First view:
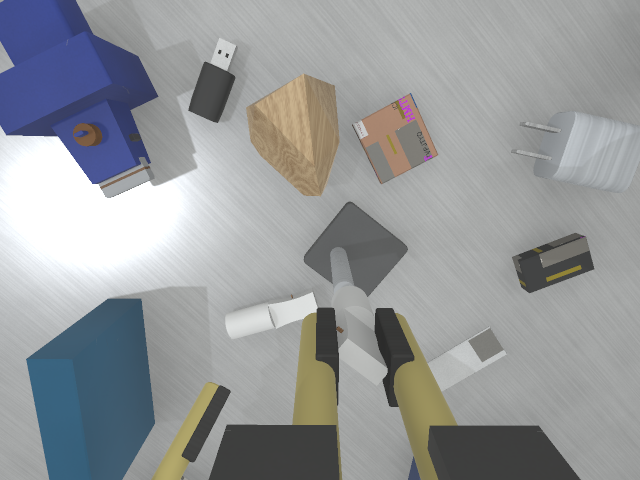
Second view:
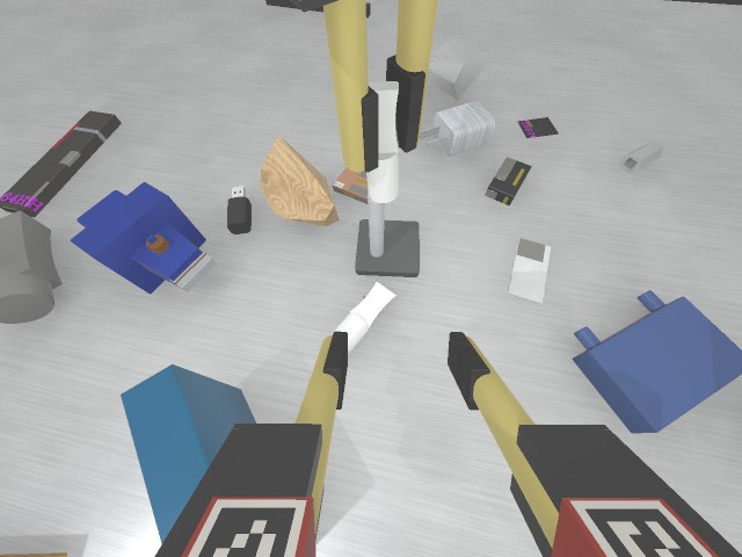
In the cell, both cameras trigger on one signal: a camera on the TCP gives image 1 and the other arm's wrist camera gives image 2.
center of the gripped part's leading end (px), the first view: (349,303)
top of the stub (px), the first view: (344,291)
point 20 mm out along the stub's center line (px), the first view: (348,313)
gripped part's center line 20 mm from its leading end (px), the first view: (353,322)
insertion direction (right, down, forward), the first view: [0.00, -0.24, 0.97]
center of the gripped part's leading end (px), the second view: (383,192)
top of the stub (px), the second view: (376,194)
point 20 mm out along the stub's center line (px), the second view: (375,161)
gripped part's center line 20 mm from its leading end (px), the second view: (381,156)
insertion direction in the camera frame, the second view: [0.02, 0.46, 0.89]
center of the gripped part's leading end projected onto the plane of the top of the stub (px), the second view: (383,197)
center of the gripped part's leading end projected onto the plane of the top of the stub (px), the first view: (349,300)
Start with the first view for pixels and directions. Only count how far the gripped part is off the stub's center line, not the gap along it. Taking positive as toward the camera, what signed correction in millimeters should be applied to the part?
+3.9 mm
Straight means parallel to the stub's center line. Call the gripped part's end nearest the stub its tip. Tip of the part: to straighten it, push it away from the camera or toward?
Toward
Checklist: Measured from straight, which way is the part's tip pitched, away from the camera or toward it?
The tip is pitched 4.7° away from the camera.
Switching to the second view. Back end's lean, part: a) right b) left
b
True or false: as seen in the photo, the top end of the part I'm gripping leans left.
True
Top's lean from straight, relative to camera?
3.5° away from the camera.
